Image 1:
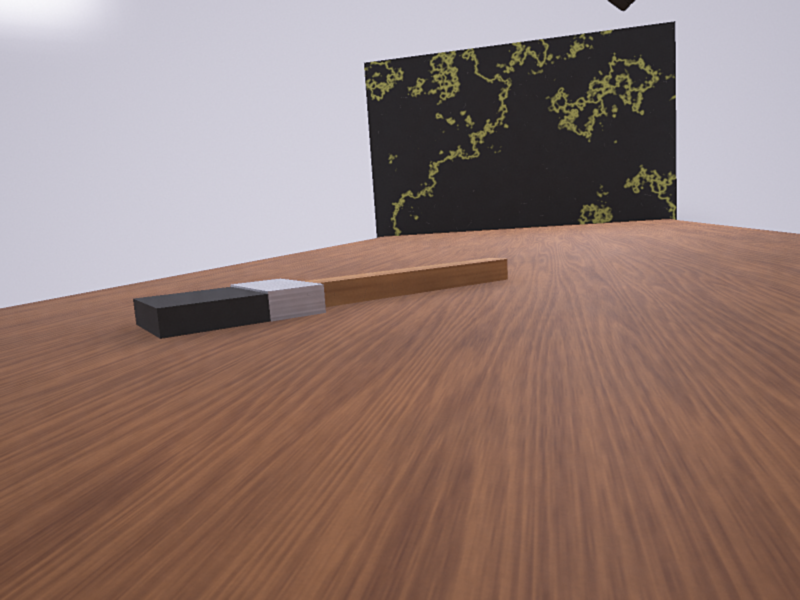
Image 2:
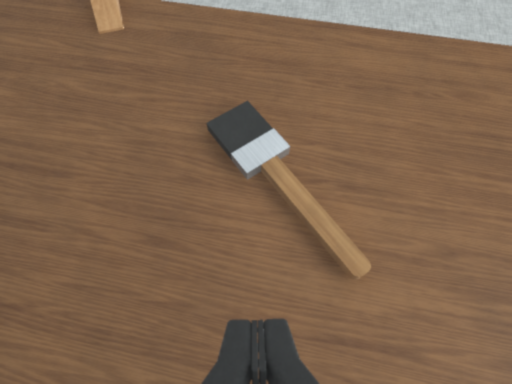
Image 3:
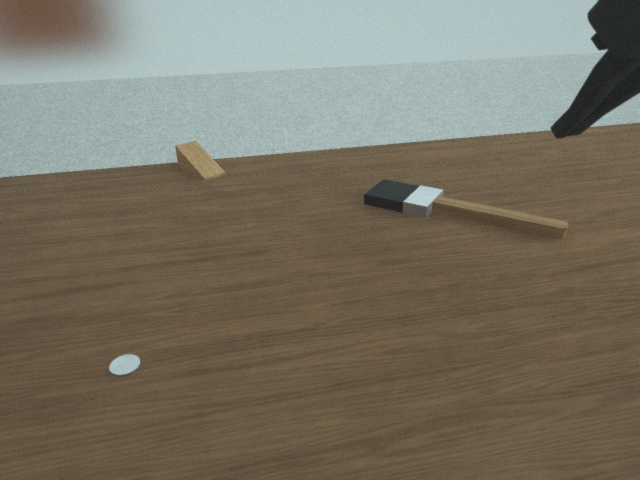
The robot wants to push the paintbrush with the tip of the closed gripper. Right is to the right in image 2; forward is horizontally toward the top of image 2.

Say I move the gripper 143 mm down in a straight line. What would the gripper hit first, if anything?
The table
